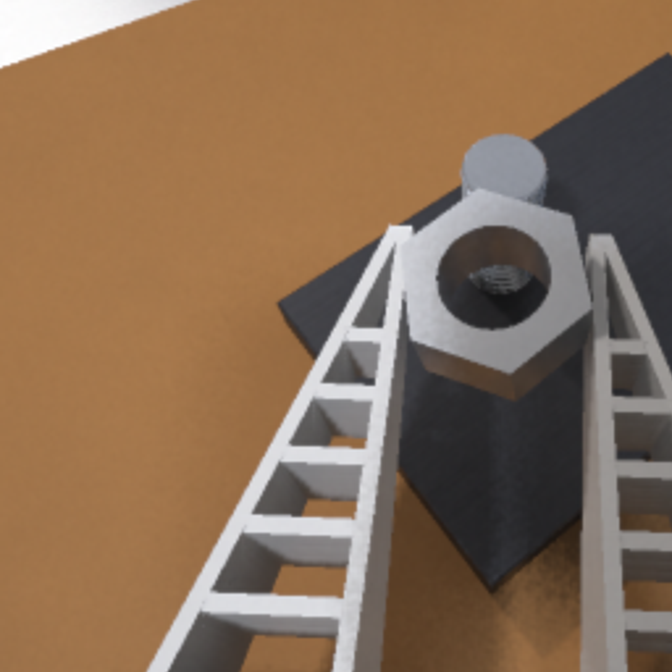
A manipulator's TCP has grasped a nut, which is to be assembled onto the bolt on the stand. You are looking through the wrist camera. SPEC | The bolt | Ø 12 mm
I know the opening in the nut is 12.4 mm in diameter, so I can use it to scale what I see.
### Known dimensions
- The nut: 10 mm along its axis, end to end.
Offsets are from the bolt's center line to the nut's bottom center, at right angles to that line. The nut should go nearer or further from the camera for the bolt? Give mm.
Further, 23.9 mm.
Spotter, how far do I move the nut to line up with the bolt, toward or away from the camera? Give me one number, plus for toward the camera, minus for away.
-23.9 mm
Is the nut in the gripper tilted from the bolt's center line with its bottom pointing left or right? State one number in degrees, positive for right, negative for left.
5
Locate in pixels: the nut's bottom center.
(500, 312)
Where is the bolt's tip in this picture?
(504, 166)
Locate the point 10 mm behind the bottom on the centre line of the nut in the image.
(493, 276)
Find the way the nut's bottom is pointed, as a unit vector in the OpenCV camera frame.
[0.07, 0.42, 0.90]
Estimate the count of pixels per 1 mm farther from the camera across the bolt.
6.0
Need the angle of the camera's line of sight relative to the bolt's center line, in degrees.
36 degrees
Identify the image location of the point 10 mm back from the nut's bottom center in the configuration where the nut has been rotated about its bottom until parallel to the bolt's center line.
(502, 271)
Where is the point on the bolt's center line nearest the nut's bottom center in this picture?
(505, 148)
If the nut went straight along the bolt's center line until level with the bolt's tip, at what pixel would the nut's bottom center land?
(499, 326)
